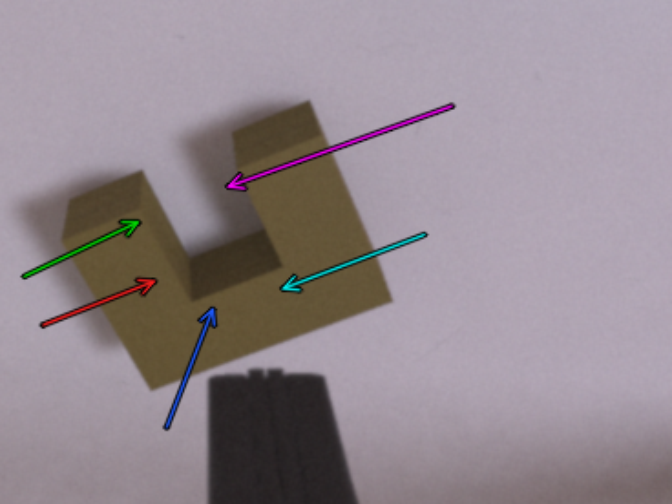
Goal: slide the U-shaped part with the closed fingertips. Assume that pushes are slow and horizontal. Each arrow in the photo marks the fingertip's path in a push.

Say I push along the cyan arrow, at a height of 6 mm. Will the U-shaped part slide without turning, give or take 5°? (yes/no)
no
